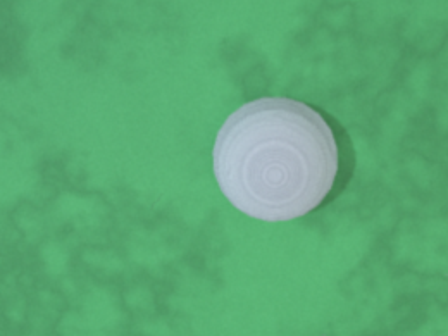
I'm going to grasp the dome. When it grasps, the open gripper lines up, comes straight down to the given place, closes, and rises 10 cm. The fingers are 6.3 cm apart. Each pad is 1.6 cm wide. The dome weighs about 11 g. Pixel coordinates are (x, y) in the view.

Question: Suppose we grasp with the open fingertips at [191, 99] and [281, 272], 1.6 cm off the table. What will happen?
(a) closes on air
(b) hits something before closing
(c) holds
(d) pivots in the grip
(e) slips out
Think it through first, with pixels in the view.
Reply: Way in: clear.
The fingers overlap it by 0.4 cm from their tips.
They meet a corner or a slope.
That's too steep for friction to hold.
Answer: e
